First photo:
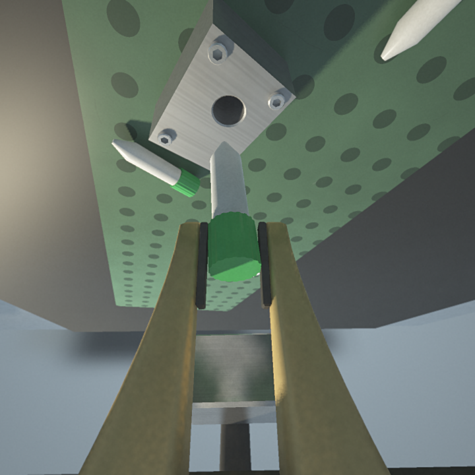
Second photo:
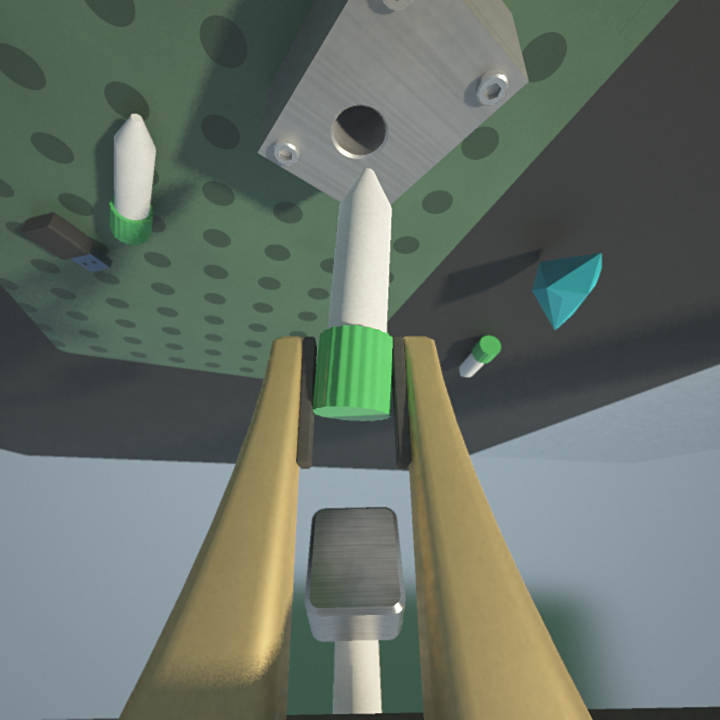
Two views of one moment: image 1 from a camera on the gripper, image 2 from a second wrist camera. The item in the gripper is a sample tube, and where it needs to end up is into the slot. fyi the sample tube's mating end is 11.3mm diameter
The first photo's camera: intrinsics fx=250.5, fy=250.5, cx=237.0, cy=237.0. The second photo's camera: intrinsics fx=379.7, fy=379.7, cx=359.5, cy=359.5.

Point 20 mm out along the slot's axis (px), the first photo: x=229, y=145
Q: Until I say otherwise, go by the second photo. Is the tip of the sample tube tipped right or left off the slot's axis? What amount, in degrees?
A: Right, 2 deg
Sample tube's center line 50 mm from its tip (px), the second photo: x=352, y=390
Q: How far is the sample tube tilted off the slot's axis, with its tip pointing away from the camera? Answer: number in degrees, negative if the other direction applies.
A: -5
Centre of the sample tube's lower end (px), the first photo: x=224, y=144
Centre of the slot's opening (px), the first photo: x=228, y=112
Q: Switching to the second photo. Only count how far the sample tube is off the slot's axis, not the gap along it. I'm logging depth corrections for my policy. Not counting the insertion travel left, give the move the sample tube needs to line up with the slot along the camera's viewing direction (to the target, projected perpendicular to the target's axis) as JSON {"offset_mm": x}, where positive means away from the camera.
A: {"offset_mm": 2.5}
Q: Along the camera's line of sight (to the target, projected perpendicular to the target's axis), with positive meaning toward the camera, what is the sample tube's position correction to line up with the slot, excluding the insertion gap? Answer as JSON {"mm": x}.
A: {"mm": -2.5}
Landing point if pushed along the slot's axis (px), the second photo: x=368, y=124
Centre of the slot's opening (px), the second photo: x=359, y=133
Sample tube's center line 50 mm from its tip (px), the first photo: x=234, y=256
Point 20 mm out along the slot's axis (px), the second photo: x=357, y=194
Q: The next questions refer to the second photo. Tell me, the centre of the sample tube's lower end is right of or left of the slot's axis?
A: Right
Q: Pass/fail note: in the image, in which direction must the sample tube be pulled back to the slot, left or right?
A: Left
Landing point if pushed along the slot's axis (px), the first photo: x=223, y=117
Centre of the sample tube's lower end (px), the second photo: x=367, y=173
